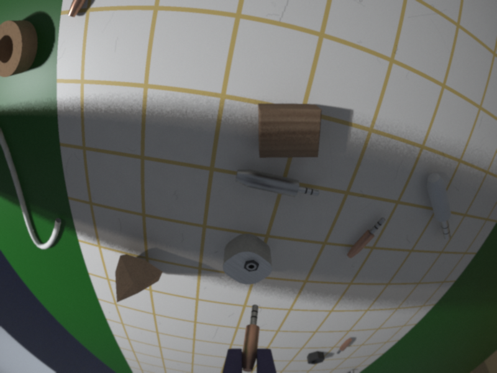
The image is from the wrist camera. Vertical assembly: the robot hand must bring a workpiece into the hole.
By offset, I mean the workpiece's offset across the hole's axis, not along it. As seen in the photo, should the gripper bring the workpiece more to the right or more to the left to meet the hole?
It should bring it more to the left.
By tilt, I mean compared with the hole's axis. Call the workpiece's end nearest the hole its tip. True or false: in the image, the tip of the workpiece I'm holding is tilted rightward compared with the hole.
True
